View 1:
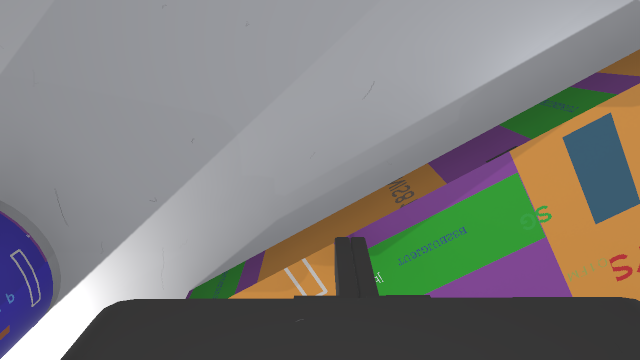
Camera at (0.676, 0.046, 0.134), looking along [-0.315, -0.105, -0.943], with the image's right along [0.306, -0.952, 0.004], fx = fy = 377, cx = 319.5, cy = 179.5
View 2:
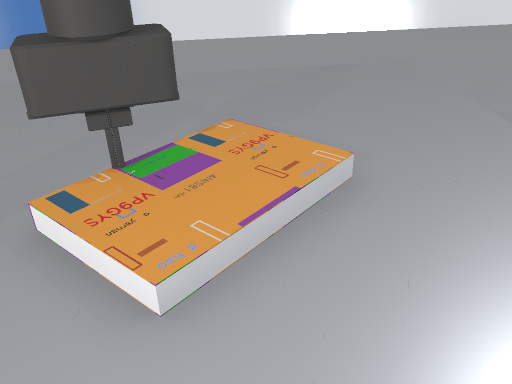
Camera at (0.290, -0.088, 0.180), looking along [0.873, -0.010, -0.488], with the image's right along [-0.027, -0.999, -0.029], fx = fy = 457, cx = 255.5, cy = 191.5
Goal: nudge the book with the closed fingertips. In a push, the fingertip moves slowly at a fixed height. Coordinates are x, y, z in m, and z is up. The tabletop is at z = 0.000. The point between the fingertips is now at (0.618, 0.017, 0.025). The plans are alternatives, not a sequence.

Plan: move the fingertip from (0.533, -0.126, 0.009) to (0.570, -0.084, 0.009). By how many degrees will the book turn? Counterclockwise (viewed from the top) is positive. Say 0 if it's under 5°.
0

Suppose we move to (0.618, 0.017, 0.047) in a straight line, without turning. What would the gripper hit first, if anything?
Nothing

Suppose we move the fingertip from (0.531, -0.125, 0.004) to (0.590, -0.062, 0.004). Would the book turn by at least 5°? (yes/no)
no

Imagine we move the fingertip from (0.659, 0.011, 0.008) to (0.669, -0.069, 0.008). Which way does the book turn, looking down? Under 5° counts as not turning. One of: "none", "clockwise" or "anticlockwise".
clockwise

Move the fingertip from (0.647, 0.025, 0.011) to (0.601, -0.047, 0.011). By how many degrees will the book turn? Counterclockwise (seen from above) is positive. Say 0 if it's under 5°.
0

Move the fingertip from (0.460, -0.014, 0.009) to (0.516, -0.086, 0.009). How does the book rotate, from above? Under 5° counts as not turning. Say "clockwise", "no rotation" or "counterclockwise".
counterclockwise

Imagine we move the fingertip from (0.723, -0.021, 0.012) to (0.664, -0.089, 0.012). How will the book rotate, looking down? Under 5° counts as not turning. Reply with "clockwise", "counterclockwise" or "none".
clockwise

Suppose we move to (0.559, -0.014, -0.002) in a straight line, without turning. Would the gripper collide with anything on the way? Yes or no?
Yes
